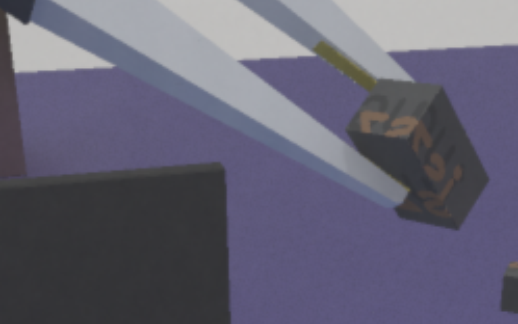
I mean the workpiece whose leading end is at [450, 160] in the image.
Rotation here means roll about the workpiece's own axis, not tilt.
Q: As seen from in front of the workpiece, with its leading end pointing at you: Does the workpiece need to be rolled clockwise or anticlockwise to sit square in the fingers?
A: Anticlockwise
